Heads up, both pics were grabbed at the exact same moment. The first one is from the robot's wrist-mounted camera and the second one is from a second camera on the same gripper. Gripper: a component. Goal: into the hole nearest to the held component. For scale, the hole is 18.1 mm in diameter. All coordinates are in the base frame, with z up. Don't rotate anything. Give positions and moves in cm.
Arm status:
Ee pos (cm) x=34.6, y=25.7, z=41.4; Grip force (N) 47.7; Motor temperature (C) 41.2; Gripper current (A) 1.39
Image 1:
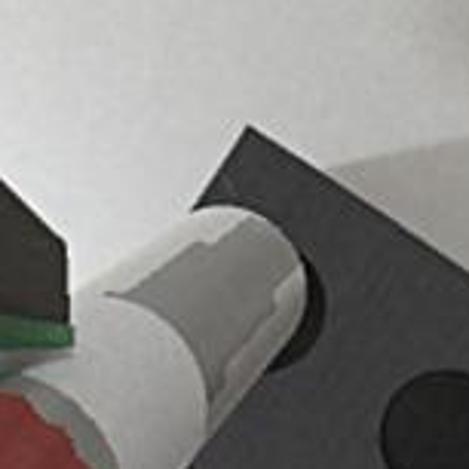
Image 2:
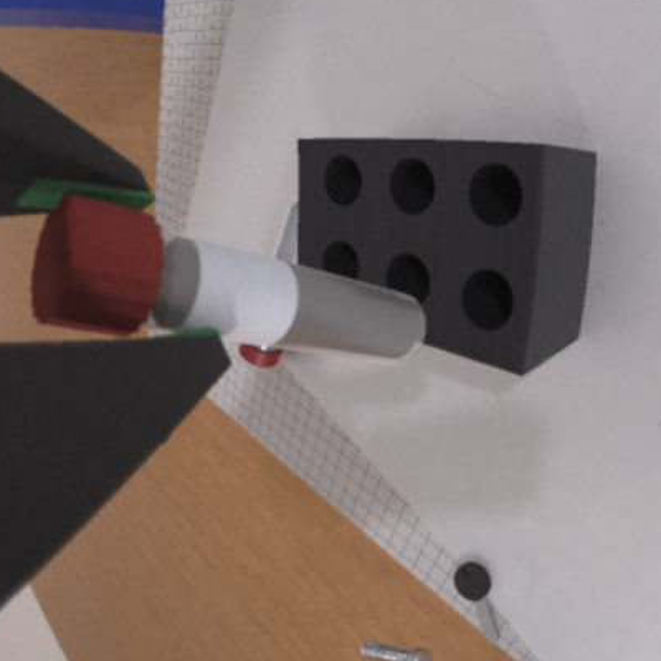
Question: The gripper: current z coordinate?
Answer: 41.4
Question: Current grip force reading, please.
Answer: 47.7 N
